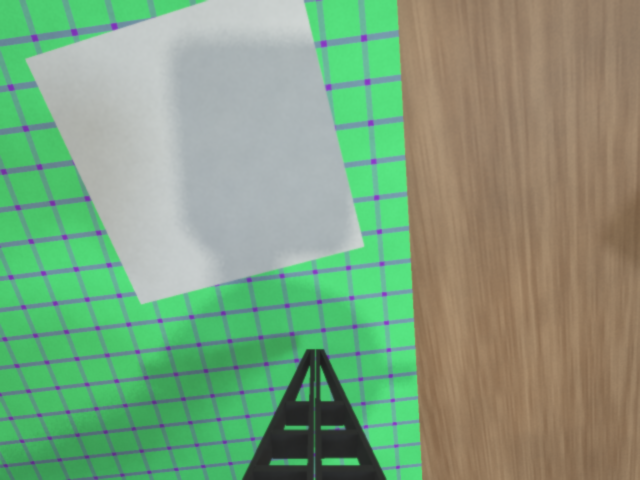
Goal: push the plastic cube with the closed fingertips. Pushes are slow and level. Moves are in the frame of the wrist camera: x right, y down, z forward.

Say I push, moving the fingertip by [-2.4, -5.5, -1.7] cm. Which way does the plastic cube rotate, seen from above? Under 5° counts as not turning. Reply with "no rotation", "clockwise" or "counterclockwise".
clockwise

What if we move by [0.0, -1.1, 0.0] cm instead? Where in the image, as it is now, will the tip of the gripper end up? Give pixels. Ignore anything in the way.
[315, 326]

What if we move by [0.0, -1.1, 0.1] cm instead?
[315, 325]
